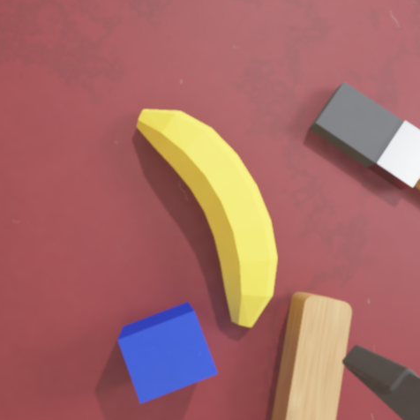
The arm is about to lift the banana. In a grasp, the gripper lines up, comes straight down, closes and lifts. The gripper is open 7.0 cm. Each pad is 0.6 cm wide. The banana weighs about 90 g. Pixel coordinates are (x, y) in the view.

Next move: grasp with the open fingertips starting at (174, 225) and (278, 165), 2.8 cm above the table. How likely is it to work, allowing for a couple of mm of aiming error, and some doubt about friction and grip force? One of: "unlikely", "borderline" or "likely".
borderline
